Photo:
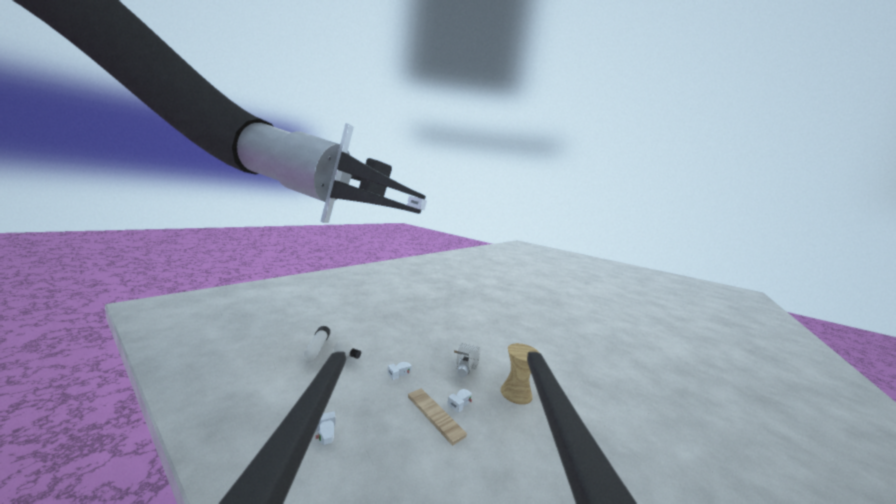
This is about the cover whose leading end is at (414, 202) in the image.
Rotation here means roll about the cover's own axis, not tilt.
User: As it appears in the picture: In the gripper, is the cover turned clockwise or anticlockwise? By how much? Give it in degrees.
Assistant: Anticlockwise, 4 deg
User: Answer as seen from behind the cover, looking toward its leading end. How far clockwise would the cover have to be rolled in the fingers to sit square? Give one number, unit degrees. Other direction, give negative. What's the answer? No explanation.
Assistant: -4
